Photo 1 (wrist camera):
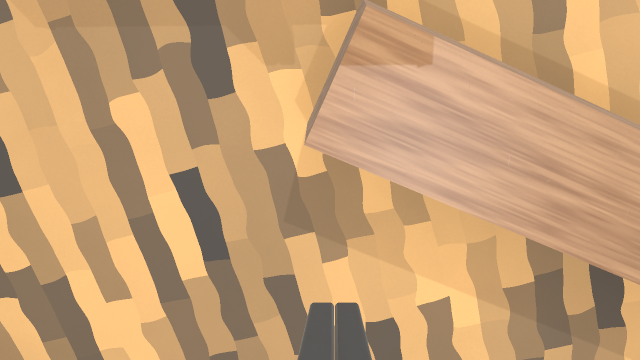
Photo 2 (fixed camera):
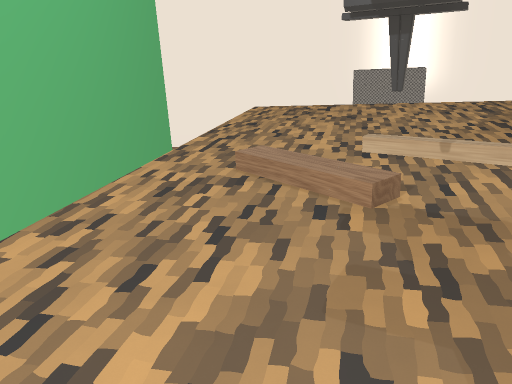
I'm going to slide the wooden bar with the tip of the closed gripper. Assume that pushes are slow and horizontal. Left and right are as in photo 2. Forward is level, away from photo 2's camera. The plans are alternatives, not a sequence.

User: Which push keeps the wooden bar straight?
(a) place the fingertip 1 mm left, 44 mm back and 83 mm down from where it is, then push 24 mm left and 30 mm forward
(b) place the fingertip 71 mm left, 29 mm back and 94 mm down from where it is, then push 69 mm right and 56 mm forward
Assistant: (a)
